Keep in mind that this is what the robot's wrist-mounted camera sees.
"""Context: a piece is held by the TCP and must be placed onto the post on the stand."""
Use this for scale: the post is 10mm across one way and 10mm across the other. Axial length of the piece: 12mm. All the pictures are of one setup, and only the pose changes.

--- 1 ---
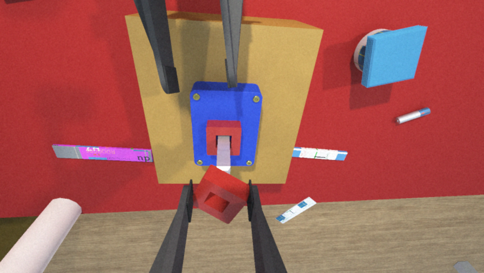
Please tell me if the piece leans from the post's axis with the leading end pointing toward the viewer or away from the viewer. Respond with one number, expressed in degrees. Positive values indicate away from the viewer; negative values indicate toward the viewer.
-1.7
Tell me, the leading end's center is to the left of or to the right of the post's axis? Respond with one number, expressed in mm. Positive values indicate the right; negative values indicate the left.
0
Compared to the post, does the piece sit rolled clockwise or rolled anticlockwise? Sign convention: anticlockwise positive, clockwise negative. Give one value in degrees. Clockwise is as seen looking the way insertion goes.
-21.3
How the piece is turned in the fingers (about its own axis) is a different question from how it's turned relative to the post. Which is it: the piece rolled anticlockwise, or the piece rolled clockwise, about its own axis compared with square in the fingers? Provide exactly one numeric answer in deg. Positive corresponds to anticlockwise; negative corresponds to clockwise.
-21.0

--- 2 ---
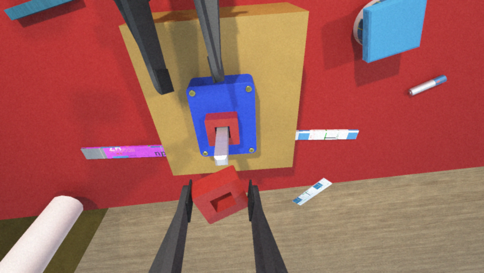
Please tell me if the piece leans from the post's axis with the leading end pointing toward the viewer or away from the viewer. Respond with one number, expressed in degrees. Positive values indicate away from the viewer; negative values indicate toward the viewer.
3.0
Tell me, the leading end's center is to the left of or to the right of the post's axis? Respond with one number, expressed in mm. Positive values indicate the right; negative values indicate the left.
0
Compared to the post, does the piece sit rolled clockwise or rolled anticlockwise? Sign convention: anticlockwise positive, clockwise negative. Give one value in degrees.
11.8
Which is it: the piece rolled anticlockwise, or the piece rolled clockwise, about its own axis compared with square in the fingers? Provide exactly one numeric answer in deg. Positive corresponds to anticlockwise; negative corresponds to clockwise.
19.9

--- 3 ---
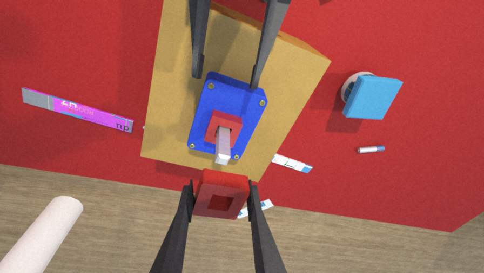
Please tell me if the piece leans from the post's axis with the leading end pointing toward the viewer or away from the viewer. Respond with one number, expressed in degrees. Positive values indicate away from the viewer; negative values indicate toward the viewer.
1.0
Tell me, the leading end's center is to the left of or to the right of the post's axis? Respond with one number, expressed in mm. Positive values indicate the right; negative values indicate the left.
-1
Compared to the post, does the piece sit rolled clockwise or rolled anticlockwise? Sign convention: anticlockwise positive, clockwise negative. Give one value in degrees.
1.6
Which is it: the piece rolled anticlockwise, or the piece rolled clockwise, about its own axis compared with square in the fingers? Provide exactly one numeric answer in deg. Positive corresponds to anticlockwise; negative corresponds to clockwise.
-15.4
